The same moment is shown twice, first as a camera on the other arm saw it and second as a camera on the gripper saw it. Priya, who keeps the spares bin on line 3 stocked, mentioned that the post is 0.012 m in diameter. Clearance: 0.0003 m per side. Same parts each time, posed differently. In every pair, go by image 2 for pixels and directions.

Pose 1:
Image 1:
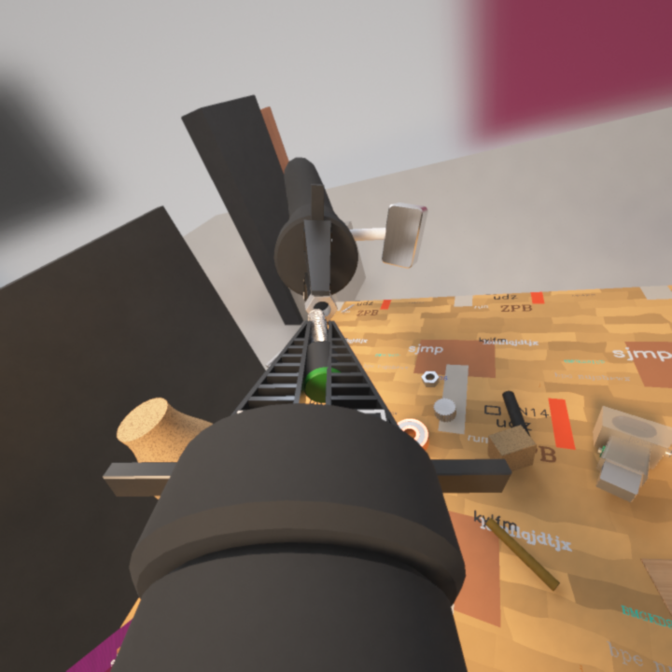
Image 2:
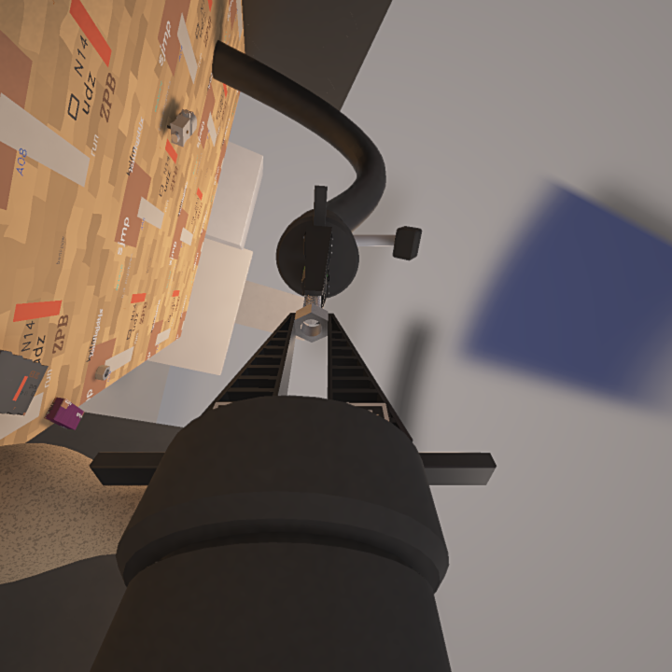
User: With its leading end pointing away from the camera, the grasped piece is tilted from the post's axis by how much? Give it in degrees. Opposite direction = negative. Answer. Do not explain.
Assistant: -2
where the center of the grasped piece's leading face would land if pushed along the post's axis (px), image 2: (312, 312)

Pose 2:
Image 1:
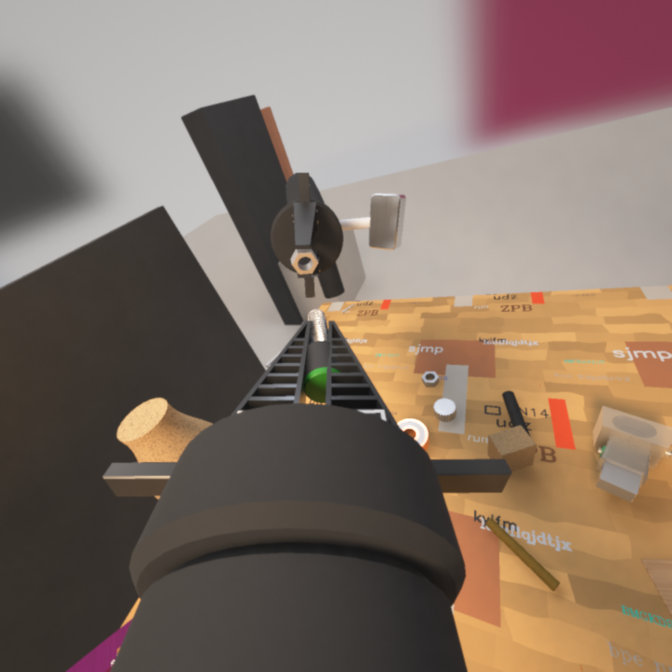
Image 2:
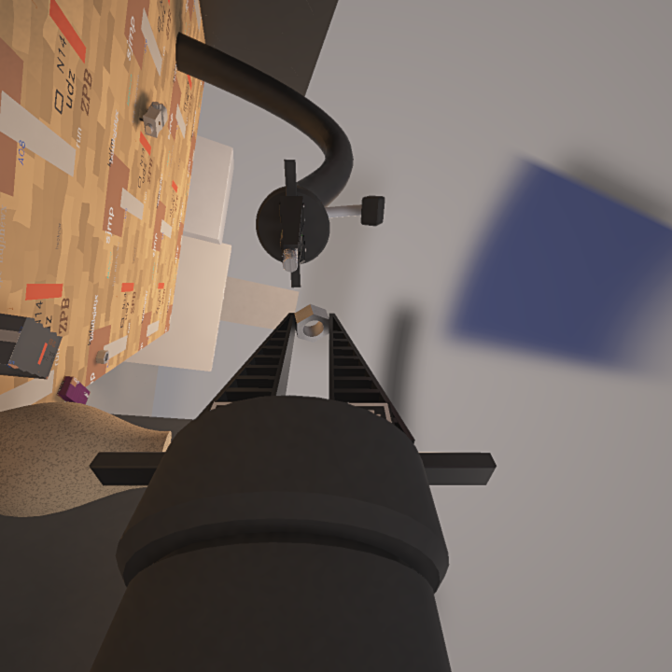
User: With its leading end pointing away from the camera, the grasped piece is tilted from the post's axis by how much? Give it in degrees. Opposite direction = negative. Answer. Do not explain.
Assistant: -5
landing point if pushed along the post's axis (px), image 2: (307, 271)

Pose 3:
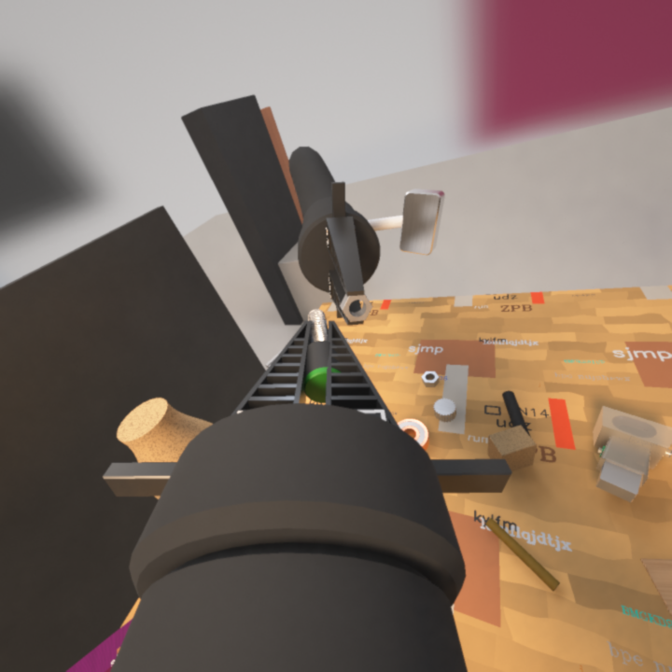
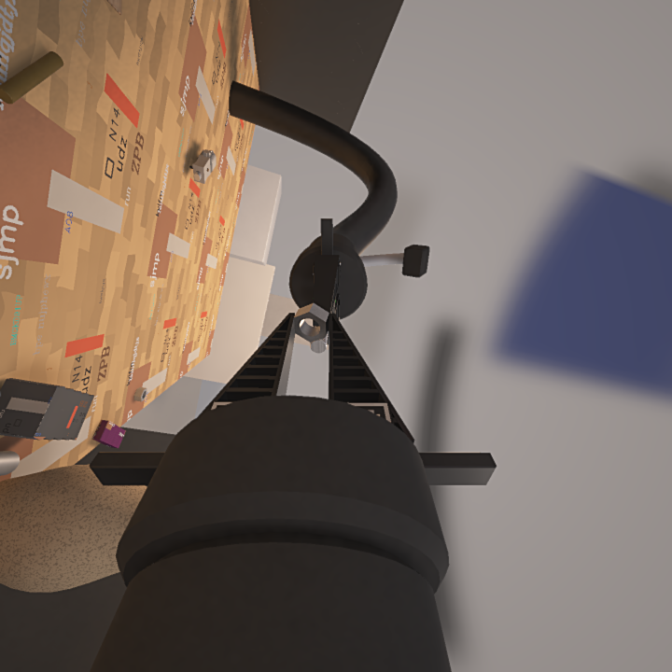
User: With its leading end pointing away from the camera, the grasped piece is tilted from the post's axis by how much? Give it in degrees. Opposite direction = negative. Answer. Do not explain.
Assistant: -4
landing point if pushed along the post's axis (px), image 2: (315, 310)

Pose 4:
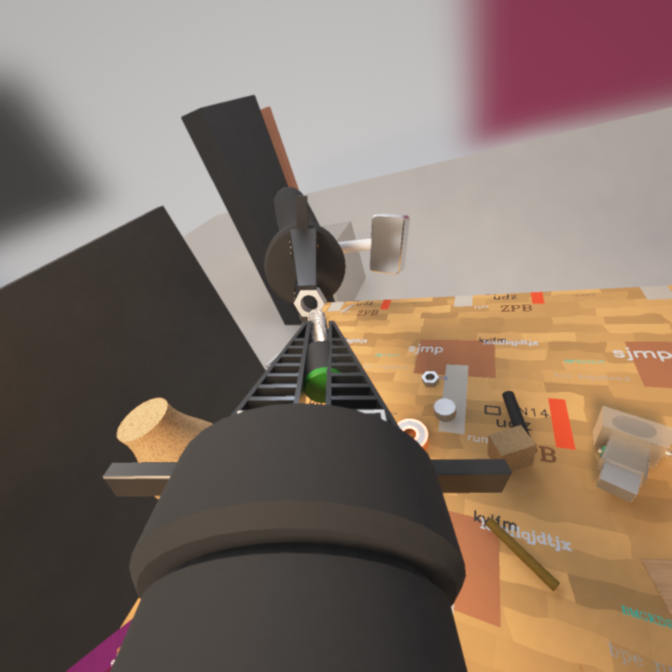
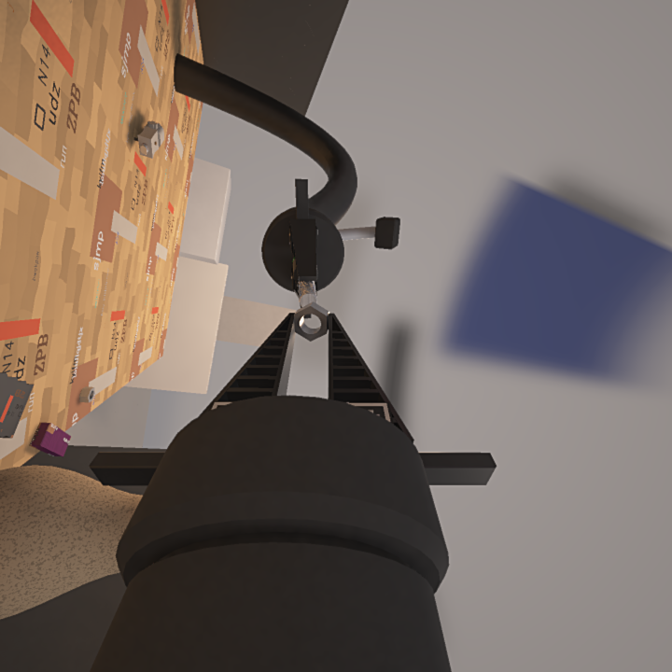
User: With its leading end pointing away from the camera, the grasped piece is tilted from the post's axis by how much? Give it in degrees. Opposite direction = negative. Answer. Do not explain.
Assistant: 14
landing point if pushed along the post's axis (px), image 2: (312, 307)

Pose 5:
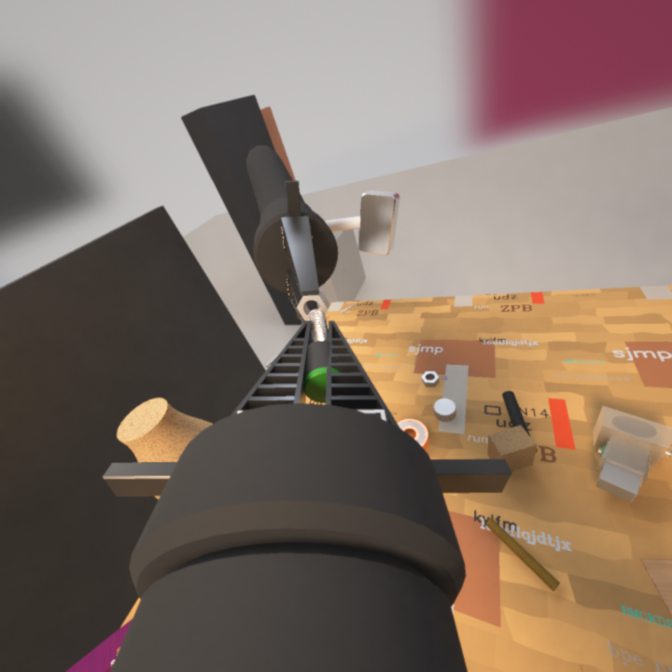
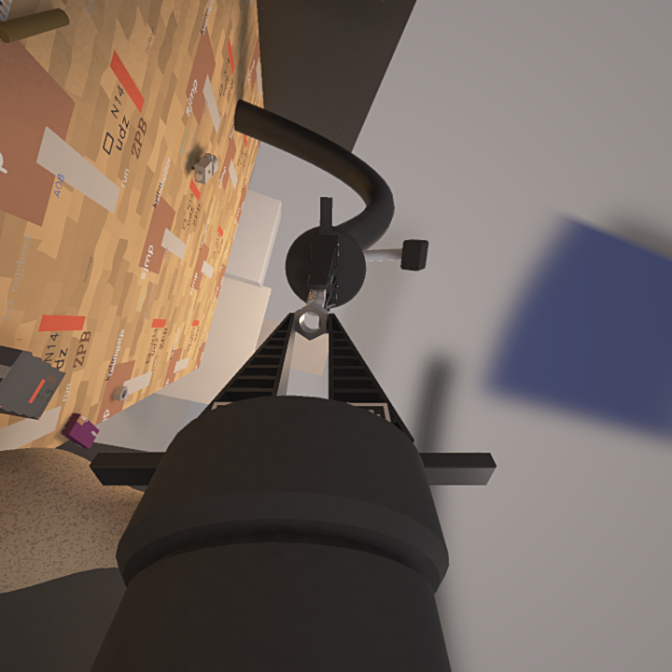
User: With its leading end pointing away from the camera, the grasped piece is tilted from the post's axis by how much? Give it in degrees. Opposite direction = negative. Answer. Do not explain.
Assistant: 12
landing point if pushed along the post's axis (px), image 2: (315, 311)
